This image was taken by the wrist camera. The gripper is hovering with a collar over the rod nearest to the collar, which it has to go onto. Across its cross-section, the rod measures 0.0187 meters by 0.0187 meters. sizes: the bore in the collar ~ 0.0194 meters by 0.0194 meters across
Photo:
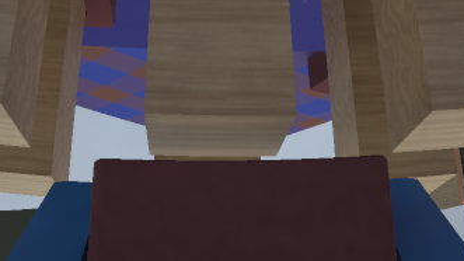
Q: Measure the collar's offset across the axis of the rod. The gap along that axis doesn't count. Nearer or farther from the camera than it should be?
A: nearer

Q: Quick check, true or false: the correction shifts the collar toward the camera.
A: False

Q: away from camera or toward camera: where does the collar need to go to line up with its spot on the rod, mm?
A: away from camera, 3 mm

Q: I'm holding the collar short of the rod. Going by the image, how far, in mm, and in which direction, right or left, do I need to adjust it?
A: 3 mm, left
